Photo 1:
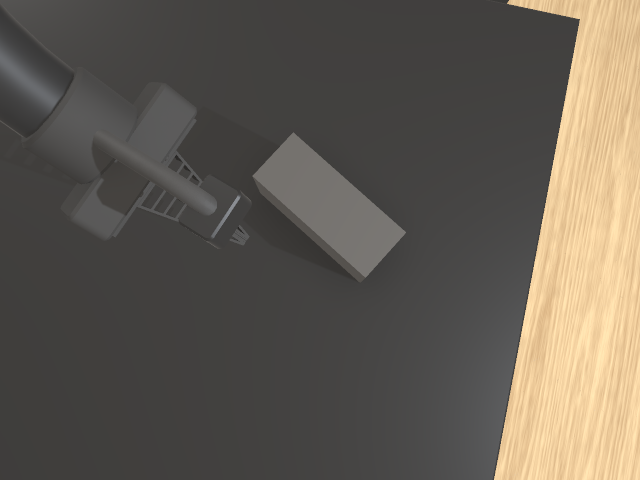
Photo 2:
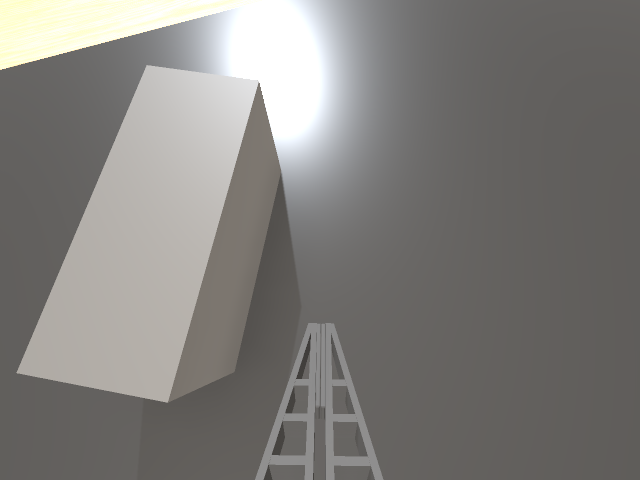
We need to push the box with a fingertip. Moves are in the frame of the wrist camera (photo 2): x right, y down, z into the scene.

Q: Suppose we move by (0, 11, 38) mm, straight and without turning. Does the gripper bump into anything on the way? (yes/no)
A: no
